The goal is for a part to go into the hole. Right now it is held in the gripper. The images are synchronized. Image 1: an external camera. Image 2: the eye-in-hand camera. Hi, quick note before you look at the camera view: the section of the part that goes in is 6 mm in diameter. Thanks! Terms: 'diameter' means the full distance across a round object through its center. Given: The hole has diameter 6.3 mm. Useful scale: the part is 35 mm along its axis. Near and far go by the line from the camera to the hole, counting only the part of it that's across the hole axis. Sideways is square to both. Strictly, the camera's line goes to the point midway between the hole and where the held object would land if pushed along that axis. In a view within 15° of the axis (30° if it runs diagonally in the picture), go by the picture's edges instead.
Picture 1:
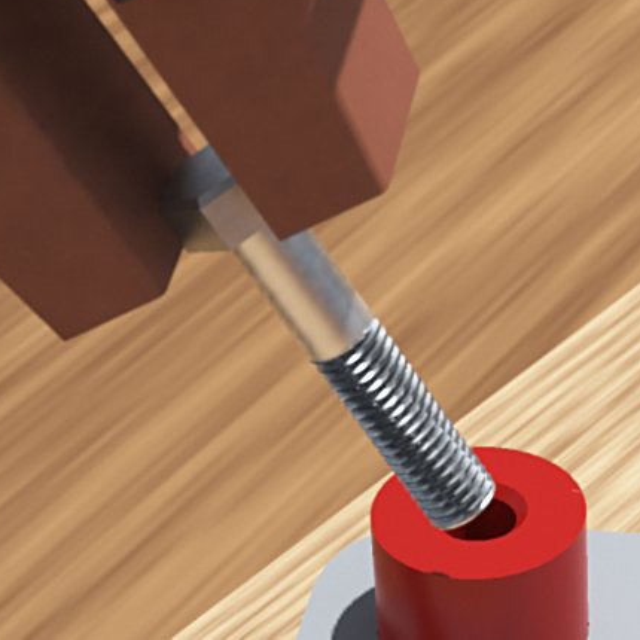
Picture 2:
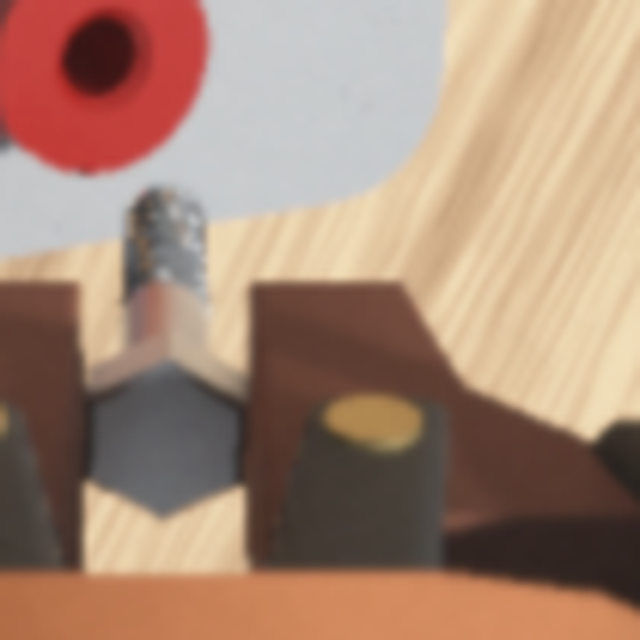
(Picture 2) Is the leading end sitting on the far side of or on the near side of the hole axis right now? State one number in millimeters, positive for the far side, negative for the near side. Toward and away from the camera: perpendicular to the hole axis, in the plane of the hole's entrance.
6.2

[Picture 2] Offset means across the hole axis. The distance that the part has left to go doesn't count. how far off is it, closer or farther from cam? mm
farther, 6.2 mm

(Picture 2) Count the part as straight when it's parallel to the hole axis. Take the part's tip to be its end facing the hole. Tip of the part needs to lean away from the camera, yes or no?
No

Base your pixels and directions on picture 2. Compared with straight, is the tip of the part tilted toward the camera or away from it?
The tip is tilted 24° away from the camera.

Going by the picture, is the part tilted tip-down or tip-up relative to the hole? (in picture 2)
tip-up

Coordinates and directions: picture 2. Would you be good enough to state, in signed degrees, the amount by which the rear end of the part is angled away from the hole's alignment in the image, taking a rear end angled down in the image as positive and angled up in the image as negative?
+17°

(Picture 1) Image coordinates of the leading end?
(464, 504)

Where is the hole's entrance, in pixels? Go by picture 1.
(478, 510)

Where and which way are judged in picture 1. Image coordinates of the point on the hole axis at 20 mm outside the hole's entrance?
(469, 308)

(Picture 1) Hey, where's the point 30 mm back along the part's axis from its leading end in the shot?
(251, 213)

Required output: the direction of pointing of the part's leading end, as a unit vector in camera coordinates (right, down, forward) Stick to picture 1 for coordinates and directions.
[0.49, 0.75, 0.44]

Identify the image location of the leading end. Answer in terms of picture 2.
(164, 220)

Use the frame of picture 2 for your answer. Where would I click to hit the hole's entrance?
(105, 60)

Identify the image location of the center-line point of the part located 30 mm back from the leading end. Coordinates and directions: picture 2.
(164, 408)

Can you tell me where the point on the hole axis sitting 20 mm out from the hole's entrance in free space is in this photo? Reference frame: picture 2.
(244, 135)

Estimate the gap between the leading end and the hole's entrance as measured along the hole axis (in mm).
8.3 mm

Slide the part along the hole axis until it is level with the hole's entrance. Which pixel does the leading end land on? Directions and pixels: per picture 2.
(111, 186)

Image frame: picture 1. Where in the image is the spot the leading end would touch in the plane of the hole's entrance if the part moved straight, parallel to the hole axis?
(468, 587)
